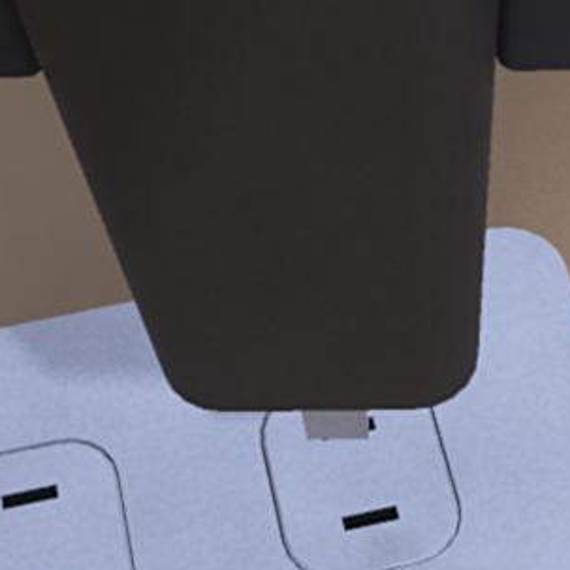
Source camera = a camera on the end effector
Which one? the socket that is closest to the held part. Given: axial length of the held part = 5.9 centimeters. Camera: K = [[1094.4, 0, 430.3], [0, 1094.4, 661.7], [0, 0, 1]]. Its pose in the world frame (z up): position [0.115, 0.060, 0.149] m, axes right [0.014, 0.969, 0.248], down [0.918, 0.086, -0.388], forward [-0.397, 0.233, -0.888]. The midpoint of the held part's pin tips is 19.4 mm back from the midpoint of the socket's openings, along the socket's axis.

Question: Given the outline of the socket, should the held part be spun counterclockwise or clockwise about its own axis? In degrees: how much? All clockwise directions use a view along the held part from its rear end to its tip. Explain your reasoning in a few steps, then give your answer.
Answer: Across its tip, its midline runs from x=309, y=382 to x=369, y=381
Matched to the socket, that would run from x=310, y=388 to x=369, y=375
So it's rolled about 13° clockwise
Final answer: counterclockwise, 13°

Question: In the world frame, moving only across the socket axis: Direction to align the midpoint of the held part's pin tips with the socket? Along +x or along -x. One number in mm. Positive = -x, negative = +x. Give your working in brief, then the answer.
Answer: Move right ≈ 0.8 mm, along [-0.13, 0.96, 0.26]
Move farther from the camera ≈ 0.2 mm, along [-0.99, -0.14, 0.02]
x: 0.8 × -0.13 + 0.2 × -0.99 = -0.3 mm
Final answer: 0.3

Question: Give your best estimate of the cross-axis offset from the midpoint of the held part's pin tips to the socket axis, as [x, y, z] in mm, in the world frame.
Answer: [-0.3, 0.7, 0.2]

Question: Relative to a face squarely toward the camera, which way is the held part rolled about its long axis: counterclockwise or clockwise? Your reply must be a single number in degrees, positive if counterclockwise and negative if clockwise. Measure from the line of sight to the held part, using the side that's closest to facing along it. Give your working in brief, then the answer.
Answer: Across its tip, its midline runs from x=309, y=382 to x=369, y=381
Square to the camera, that would run from x=309, y=386 to x=369, y=378
So it's rolled about 8° clockwise
Final answer: -8
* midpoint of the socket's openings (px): x=359, y=472
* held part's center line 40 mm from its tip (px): x=291, y=49
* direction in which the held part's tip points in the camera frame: [0.01, 0.34, 0.94]
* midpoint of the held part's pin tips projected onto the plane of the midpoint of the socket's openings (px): x=353, y=475
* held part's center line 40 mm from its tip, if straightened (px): x=291, y=49
